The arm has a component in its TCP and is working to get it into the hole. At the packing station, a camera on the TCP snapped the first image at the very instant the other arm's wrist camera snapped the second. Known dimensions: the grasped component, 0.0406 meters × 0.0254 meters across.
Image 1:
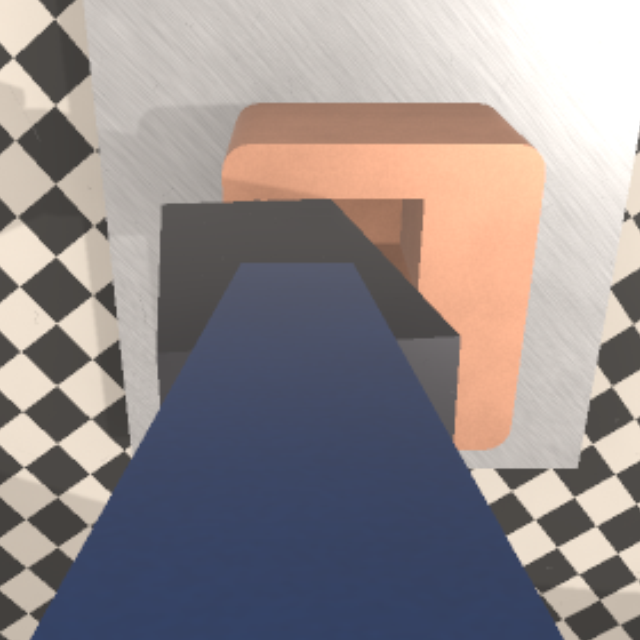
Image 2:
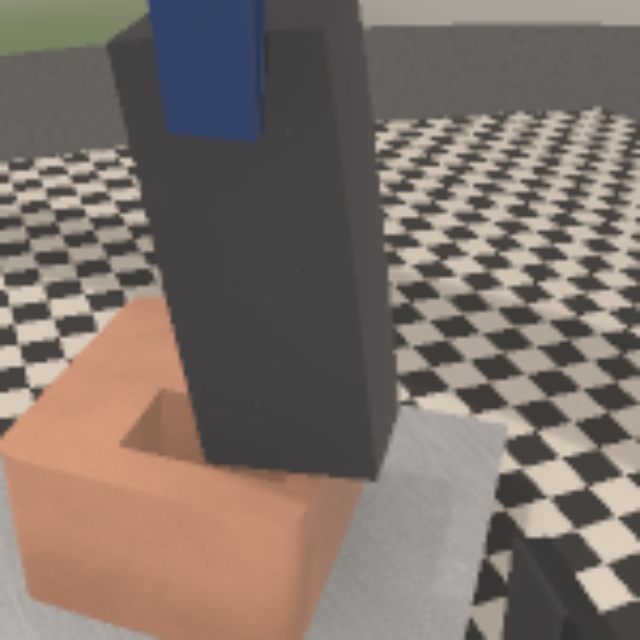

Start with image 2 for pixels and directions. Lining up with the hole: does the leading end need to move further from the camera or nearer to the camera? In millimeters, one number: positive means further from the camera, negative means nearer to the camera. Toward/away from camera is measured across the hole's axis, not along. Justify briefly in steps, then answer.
Image 2: leading end at (304, 436), hole at (218, 433)
Image 1: leading end at (248, 252), hole at (337, 250)
Let g be the gap along the axis, d the offset away from image 2's camera, and s the offset to the right in image 2
s ≈ 20.6 mm
In image 2 it looks -0.9 mm out along the axis: 0.8 g + 0.59 d - 0.03 s = -0.9
In image 1 it looks -2.3 mm out along the axis: 0.35 g + 0.92 d + 0.16 s = -2.3
Solving: g = 5.7 mm, d = -8.3 mm
Answer: +8.3
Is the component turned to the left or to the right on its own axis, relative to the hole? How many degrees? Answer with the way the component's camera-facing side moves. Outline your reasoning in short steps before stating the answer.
Across its leading end, its midline runs from (224, 428) to (388, 444)
Matched to the hole, that would run from (224, 428) to (388, 444)
So it's rolled about 0°
Answer: 0 degrees
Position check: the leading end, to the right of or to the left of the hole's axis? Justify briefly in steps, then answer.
Leading end at (304, 436), hole at (218, 433)
Gap along the axis ≈ 5.8 mm
Pushed straight in, it lands at (303, 455)
Its miss has a component of 85.3 px to the right
Scale that way ≈ 4.15 px/mm
Offset = 85.3 / 4.15 = 20.6 mm
Answer: right
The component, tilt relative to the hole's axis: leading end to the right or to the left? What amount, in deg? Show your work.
Leading end at (304, 436)
50 mm back along its center line: (274, 250)
If it were straight, that would be at (314, 241)
The difference has a component of 39.9 px to the left
At about 4.85 px/mm, that's 39.9 / 4.85 = 8.2 mm
Its back end leans asin(8.2 / 50) = 9° that way, so its leading end points to the right
Answer: right, 9 degrees
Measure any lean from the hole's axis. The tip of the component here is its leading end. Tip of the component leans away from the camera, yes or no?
Yes
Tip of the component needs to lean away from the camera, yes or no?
No
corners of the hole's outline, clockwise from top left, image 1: (253, 199), (424, 199), (417, 299), (255, 299)
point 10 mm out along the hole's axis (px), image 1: (339, 265)
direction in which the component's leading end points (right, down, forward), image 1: [-0.14, -0.37, 0.92]
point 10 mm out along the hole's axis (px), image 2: (218, 399)
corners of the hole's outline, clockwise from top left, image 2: (161, 388), (315, 420), (283, 484), (117, 446)
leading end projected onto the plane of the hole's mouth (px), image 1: (249, 244)
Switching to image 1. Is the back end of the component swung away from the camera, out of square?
No
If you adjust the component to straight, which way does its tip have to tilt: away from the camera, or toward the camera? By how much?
Toward the camera, 6 degrees
